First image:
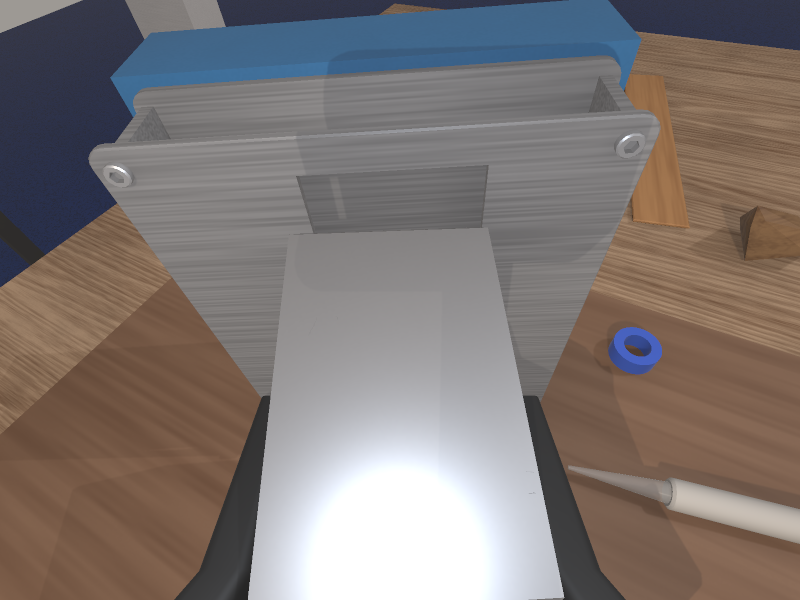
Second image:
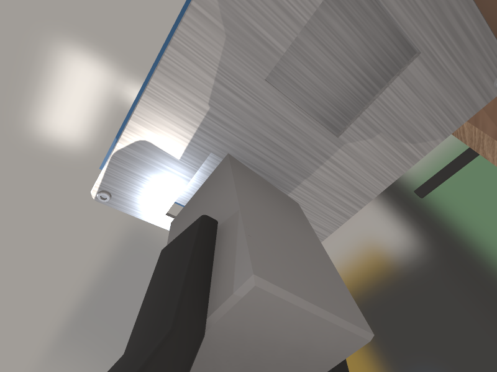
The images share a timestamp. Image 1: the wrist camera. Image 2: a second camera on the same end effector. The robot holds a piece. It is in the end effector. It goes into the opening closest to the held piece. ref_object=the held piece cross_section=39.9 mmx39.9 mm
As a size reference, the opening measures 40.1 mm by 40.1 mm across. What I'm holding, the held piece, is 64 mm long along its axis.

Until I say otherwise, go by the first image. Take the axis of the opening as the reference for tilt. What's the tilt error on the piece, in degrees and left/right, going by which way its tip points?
3.0° left
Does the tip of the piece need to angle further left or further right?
Further right
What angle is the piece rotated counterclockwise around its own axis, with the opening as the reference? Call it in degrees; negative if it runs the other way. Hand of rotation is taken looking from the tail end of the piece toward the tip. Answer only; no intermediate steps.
-3.9
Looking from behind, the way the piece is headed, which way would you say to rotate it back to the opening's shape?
Counterclockwise.
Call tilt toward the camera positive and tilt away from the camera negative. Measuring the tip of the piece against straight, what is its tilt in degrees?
+6.6°
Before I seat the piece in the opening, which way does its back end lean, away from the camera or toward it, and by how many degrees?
Away from the camera, by 6.6 degrees.
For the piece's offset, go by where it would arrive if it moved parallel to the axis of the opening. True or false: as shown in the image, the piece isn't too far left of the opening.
False
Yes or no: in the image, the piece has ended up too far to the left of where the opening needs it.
Yes
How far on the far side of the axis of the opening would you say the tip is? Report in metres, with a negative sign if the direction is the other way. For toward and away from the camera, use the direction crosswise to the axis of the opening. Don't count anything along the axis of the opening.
0.005
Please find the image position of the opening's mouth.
(398, 240)
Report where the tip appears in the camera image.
(390, 281)
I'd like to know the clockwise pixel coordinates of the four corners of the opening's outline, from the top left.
(295, 176), (488, 164), (475, 289), (332, 295)
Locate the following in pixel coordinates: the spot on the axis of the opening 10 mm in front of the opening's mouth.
(397, 271)
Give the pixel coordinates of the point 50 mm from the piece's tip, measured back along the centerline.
(400, 511)
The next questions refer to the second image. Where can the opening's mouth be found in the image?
(224, 204)
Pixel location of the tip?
(235, 211)
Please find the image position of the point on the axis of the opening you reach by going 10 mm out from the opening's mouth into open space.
(225, 218)
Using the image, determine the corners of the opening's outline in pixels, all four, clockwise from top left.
(211, 152), (283, 194), (234, 244), (165, 214)
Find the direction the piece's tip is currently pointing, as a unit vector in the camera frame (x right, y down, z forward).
[-0.14, -0.48, 0.87]
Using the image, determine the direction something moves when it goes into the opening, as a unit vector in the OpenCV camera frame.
[-0.11, -0.58, 0.81]
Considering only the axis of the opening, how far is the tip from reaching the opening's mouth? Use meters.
0.009 m
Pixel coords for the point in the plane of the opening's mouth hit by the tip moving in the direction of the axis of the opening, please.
(234, 199)
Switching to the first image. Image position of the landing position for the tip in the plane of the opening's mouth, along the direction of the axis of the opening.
(390, 256)
